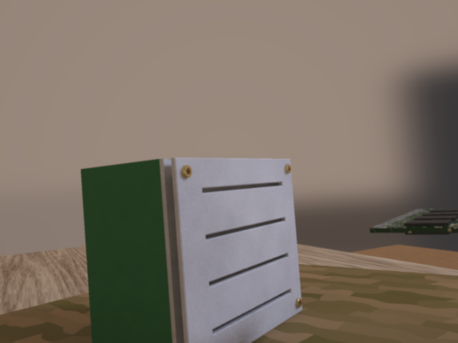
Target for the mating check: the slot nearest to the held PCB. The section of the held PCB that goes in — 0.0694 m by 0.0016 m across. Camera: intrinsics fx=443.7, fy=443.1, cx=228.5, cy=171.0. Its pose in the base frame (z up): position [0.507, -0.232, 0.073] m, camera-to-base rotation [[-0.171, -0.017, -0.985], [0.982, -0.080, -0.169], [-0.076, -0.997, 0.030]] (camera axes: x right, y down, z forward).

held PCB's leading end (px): (396, 219)
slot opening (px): (251, 227)
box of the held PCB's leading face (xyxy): [370, 209, 415, 232]
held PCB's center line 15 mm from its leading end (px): (438, 218)
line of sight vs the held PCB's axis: 76 deg
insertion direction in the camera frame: [-0.82, 0.08, 0.56]
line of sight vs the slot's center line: 58 deg
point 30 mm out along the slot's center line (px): (310, 226)
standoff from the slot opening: 66.4 mm
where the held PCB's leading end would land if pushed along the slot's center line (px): (251, 221)

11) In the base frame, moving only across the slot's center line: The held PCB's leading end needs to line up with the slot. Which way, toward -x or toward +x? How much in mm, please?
+x, 0.3 mm

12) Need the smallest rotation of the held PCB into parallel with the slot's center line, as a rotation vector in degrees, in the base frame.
[0, 0, 0]

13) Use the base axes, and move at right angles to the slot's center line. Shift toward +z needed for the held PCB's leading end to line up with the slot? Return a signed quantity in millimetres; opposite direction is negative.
-2.5

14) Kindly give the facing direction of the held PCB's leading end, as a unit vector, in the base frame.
[-0.42, -0.91, 0.00]

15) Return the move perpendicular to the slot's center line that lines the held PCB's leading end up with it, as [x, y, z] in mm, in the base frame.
[0.3, -0.1, -2.5]
